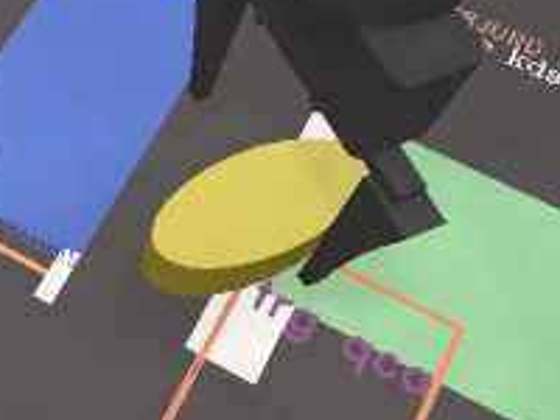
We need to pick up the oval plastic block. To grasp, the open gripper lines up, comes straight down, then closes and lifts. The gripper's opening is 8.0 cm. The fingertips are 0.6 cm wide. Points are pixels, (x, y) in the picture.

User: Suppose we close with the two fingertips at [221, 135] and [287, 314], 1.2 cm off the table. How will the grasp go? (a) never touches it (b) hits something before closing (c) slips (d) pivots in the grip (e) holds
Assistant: e
